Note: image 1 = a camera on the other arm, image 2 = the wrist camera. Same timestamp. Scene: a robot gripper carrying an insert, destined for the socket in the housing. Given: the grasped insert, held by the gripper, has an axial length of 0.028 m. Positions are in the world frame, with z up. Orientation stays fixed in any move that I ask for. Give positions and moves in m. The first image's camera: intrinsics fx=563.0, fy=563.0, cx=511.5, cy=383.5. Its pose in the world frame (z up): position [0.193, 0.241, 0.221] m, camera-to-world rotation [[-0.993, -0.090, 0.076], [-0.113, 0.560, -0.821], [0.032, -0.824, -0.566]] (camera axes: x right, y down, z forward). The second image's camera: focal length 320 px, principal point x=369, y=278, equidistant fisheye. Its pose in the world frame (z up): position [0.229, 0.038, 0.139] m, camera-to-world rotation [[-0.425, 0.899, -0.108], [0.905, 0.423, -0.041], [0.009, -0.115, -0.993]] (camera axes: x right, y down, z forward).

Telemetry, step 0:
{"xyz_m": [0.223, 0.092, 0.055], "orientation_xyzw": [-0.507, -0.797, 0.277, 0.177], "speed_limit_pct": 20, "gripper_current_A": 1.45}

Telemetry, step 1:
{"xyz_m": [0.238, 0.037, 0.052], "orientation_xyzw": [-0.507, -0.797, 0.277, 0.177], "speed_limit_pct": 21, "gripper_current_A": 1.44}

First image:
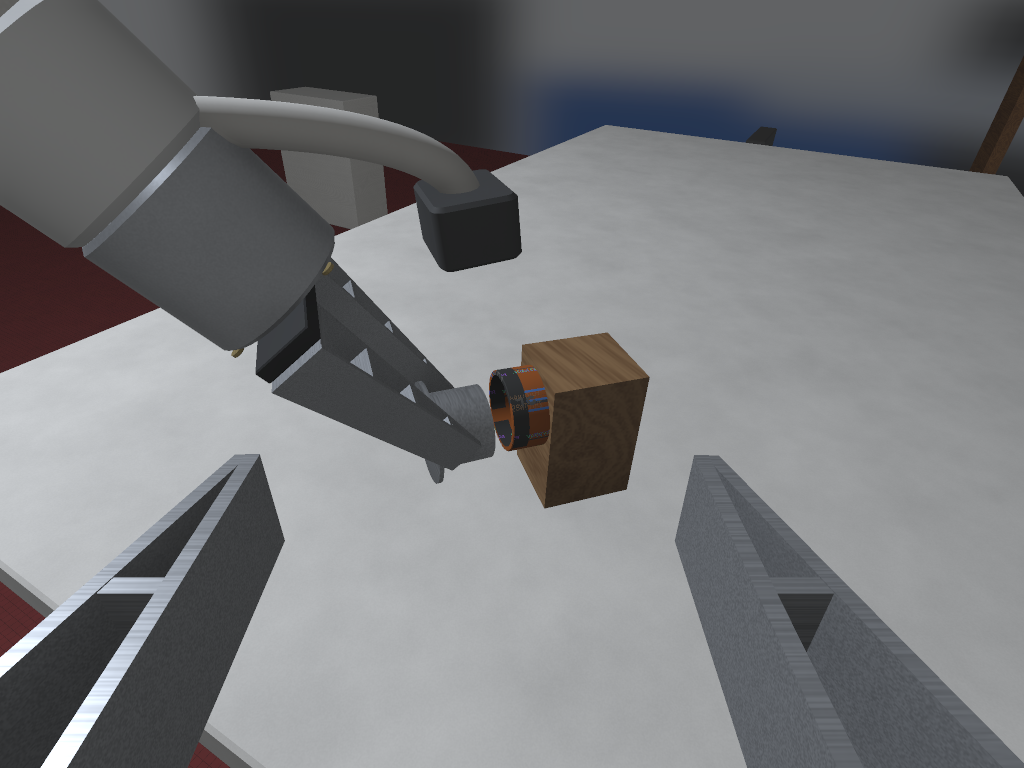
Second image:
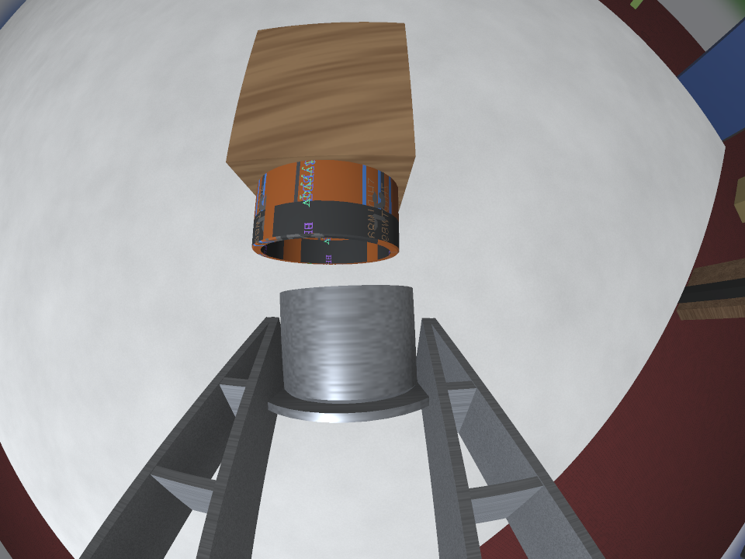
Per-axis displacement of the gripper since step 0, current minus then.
[0.015, -0.055, -0.003]
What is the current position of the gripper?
[0.238, 0.037, 0.052]
